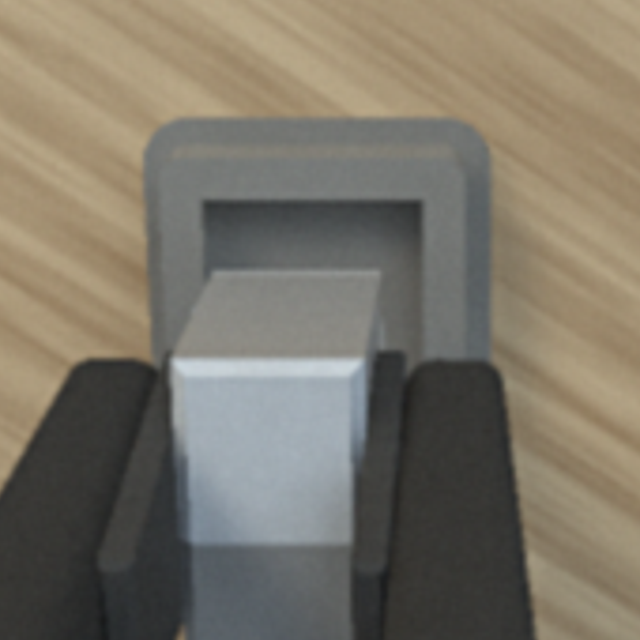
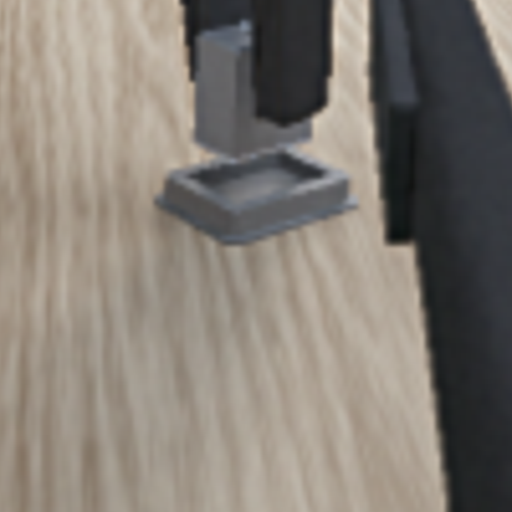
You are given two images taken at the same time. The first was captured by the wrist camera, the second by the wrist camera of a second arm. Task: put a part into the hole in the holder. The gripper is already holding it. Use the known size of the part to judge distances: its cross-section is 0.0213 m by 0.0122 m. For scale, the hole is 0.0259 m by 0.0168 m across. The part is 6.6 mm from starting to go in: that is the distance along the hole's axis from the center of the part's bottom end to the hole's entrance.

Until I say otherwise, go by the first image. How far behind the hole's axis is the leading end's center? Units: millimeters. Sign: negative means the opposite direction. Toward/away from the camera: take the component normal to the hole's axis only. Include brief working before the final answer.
The first image: leading end at x=301, y=409, hole at x=315, y=364
The second image: leading end at x=252, y=145, hole at x=258, y=174
Let g be the gap along the axis, d the offset away from the first image's camera, and s the offset to the right in the first image
s ≈ -0.2 mm
In the first image it looks 3.5 mm out along the axis: 0.29 g + 0.96 d = 3.5
In the second image it looks 5.8 mm out along the axis: 0.92 g - 0.18 d - 0.35 s = 5.8
Solving: g = 6.6 mm, d = 1.7 mm
So: 1.7
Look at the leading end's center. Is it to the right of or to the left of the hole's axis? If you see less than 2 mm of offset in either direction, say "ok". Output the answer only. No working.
ok
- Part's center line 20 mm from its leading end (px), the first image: x=277, y=499
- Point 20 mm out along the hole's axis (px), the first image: x=294, y=445
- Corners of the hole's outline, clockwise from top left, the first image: x=201, y=198, x=423, y=199, x=425, y=521, x=213, y=520
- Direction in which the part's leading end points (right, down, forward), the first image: [0.01, -0.33, 0.94]
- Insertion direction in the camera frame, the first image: [0.01, -0.33, 0.94]
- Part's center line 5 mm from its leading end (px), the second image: x=253, y=122
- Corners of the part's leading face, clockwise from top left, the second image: x=198, y=147, x=272, y=127, x=305, y=143, x=231, y=164
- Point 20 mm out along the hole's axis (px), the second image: x=264, y=82
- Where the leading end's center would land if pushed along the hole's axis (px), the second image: x=250, y=175
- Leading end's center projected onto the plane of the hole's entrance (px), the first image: x=307, y=383
